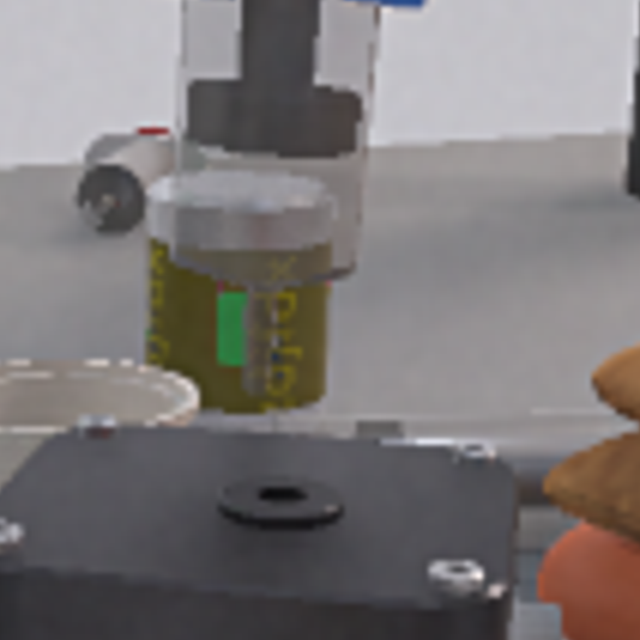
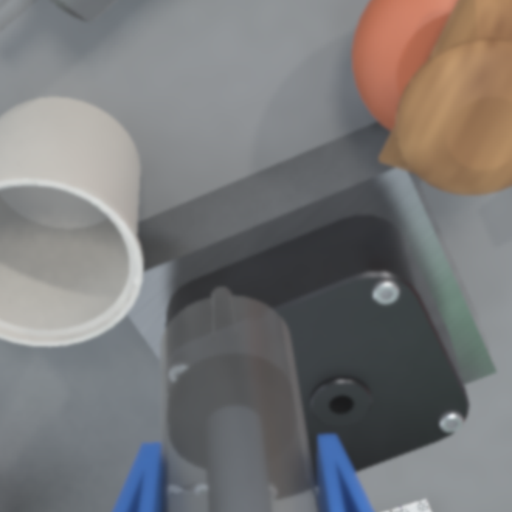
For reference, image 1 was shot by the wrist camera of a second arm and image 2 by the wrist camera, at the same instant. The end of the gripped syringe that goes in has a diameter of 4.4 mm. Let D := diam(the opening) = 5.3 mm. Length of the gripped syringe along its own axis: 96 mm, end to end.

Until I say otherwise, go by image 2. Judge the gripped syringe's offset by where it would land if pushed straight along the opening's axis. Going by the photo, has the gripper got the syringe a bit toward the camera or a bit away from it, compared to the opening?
A bit toward the camera, 31 mm.

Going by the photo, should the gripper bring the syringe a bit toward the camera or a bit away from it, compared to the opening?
A bit away from the camera, 31 mm.

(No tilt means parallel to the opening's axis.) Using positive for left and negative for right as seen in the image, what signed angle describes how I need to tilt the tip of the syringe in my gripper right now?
-3°

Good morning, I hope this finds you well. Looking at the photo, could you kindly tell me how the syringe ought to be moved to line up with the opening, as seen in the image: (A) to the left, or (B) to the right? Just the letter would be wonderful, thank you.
B
